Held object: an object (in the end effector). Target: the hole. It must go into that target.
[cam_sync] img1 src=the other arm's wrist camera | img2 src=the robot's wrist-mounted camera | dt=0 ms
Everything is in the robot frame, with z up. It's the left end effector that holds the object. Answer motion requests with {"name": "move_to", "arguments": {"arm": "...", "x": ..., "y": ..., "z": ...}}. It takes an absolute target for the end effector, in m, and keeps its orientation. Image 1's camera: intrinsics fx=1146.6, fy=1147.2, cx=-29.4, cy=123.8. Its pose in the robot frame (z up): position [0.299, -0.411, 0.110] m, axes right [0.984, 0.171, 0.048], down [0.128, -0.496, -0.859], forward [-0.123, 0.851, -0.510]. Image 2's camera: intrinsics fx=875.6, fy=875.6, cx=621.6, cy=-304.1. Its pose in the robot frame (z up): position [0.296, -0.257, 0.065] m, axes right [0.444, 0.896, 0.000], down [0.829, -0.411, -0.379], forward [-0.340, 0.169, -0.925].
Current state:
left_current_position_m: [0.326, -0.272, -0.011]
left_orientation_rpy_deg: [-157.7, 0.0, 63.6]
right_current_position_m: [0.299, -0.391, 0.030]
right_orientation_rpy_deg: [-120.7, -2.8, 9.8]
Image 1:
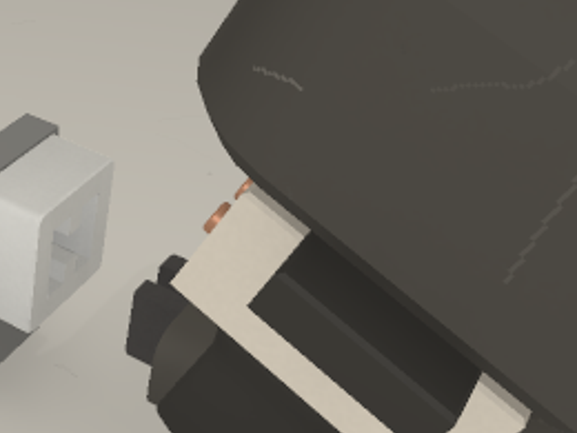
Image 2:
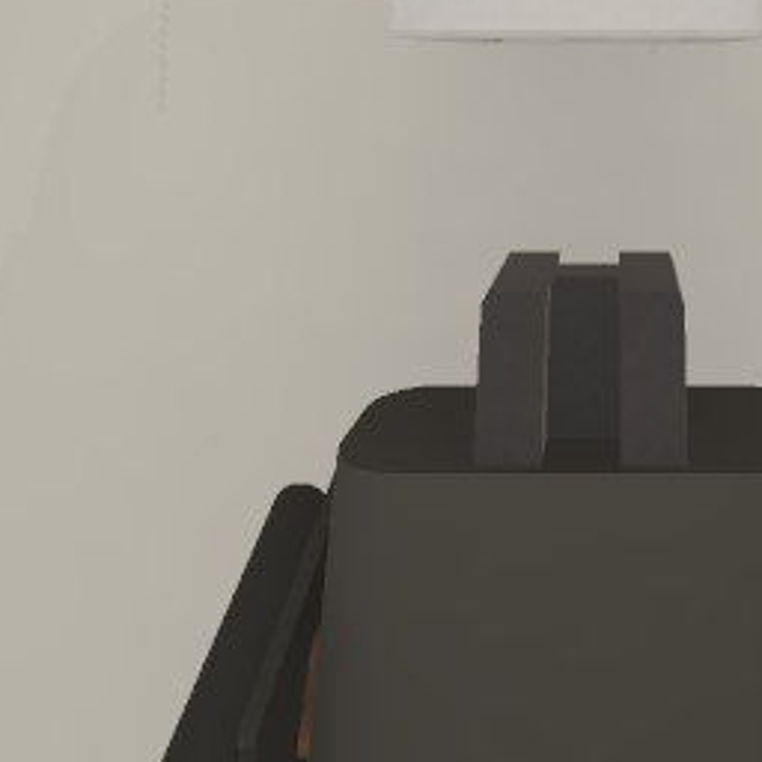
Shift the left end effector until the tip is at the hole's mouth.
{"name": "move_to", "arguments": {"arm": "left", "x": 0.313, "y": -0.266, "z": -0.007}}
